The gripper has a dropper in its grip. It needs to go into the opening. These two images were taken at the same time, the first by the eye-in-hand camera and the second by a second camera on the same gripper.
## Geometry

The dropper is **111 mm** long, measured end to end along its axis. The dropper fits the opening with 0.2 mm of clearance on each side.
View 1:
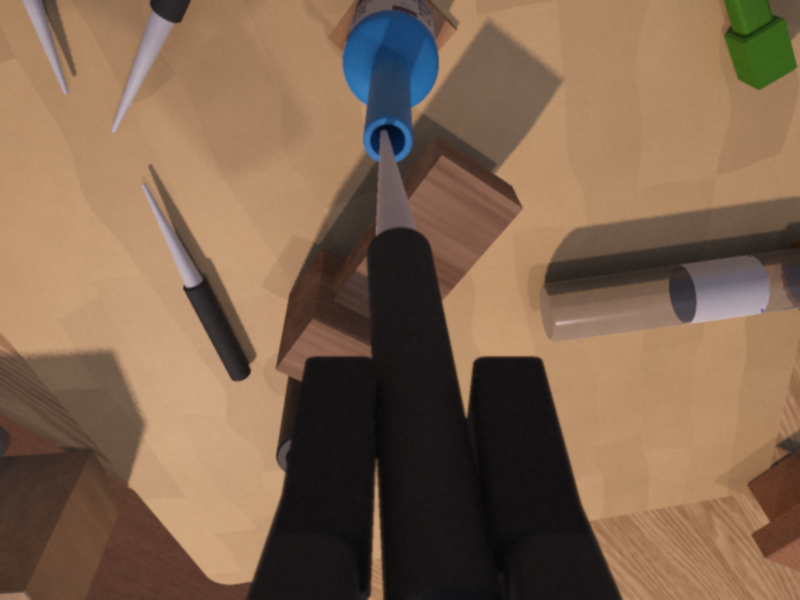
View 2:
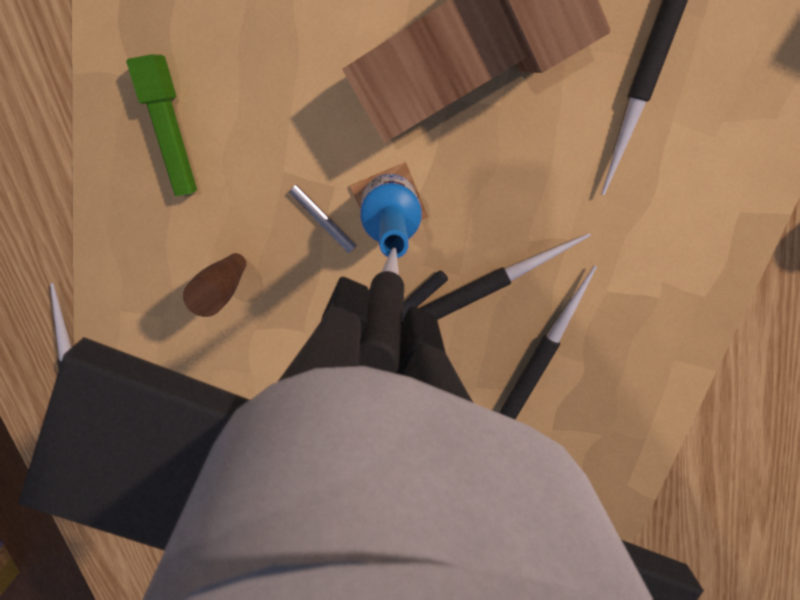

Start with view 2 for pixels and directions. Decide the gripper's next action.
Swing the dropper's back end 4° to the right and 2° further from the camera, pivoting on its tip. Shift the dropper 2 mm nearer to the camera. Then push it straight in.
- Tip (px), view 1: (383, 133)
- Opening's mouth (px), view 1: (387, 141)
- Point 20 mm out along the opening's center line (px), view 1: (386, 179)
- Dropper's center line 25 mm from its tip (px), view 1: (390, 182)
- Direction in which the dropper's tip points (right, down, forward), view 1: [-0.07, -0.63, 0.78]
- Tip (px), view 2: (393, 250)
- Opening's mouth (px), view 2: (394, 244)
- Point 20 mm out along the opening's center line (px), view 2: (395, 258)
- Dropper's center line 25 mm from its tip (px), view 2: (391, 266)
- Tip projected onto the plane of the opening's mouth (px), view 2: (393, 249)
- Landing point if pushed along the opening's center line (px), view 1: (383, 133)
